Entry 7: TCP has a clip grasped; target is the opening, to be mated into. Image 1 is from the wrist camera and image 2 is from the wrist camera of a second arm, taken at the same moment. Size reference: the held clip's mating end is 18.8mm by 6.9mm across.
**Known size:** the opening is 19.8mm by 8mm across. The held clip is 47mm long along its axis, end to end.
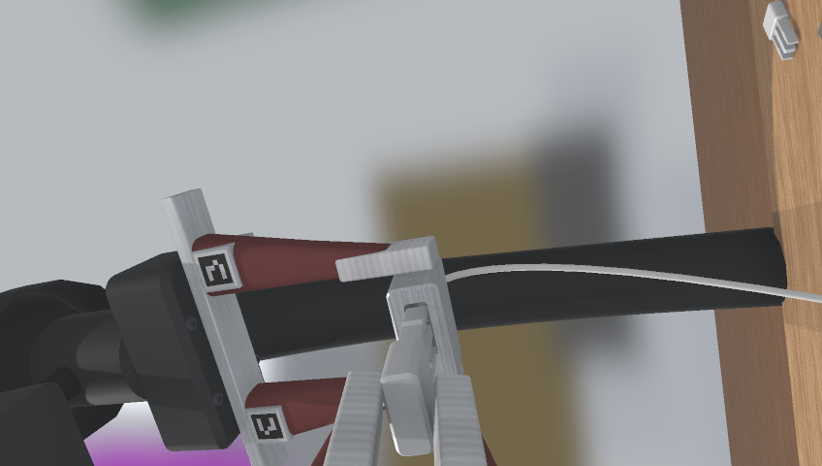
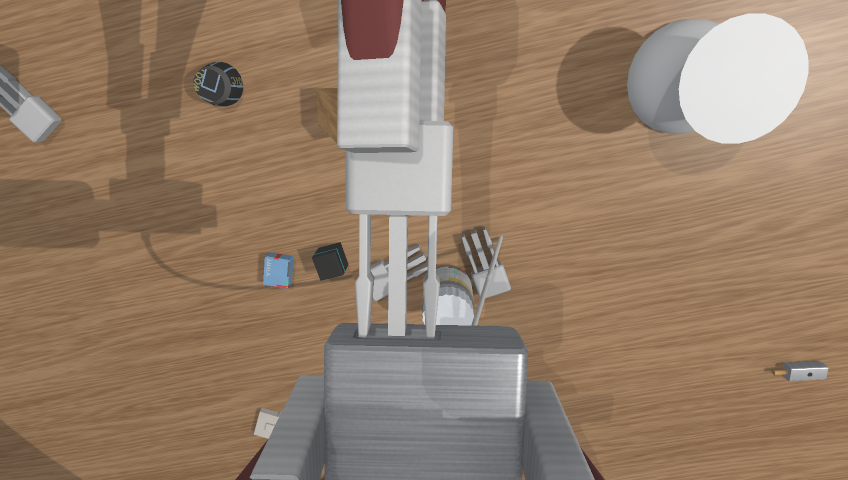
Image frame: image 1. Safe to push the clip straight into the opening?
Yes. It's lined up and straight, so guide it straight in.

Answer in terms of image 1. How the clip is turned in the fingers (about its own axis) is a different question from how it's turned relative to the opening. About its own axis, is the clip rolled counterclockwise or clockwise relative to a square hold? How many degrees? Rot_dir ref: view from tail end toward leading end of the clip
14 degrees counterclockwise
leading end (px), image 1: (421, 330)
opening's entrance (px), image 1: (421, 330)
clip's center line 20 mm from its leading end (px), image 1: (416, 360)
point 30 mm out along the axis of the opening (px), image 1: (412, 379)
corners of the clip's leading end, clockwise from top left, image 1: (406, 308), (426, 305), (436, 351), (416, 354)
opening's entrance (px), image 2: (397, 334)
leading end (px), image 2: (397, 333)
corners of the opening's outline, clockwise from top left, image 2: (356, 327), (440, 329), (441, 340), (351, 338)
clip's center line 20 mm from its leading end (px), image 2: (398, 246)
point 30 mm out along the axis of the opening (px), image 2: (399, 202)
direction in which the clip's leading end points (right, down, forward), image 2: [-0.02, 0.99, 0.13]
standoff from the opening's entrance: 0 mm
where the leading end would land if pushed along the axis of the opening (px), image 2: (397, 333)
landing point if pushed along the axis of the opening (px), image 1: (421, 330)
